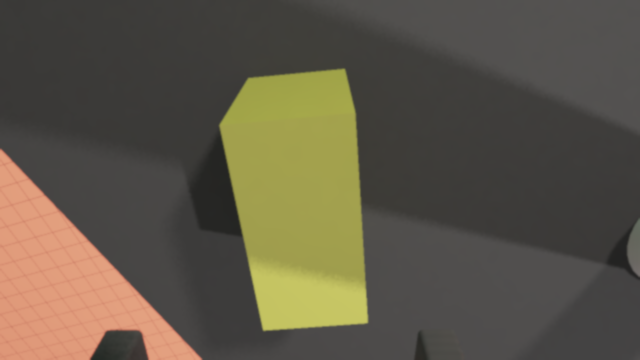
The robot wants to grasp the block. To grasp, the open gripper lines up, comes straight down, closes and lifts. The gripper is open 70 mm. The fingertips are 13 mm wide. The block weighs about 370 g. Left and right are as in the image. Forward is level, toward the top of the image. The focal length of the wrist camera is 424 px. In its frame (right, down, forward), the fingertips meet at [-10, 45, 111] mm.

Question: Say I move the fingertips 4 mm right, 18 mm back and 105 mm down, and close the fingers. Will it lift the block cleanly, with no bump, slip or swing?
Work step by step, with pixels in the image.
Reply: Open fingertips: [238, 205] and [377, 205]
Their height above the table: 44 mm
Way in: clear.
The fingers overlap it by 30 mm from their tips.
Width at the pads: 52 mm
Once gripped, the pads press on it about 5° from head-on.
Weight: about 370 g
Center of mass: [305, 195], 3 mm horizontally from the middle of where it's gripped
The pads can hold that.
Answer: Yes
